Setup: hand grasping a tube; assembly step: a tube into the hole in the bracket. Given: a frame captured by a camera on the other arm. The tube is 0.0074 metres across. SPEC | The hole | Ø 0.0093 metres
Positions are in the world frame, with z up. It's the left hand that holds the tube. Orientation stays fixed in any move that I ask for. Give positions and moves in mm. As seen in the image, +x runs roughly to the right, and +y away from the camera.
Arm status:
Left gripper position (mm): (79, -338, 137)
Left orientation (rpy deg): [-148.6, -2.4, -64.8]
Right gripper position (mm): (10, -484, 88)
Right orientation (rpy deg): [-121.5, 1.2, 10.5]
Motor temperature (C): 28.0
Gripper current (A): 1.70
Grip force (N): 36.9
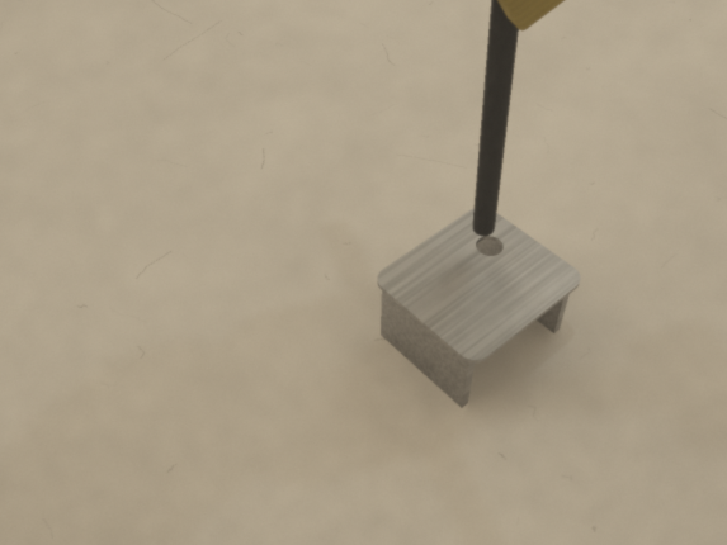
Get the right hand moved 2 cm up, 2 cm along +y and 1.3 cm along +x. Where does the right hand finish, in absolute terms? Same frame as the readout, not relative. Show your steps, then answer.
Now at (10, -484, 88)
Move by (13, 20, 20)
x: 10 + 13 = 23
y: -484 + 20 = -464
z: 88 + 20 = 108
So: (23, -464, 108)
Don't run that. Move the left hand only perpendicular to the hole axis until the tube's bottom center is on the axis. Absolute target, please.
(82, -336, 137)
